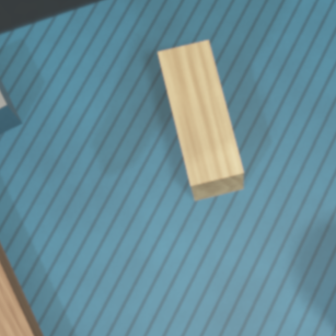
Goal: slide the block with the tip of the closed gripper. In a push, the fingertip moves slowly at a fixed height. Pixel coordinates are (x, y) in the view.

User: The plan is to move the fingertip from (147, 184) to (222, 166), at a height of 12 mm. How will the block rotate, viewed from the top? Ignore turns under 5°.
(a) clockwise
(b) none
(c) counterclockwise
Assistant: c
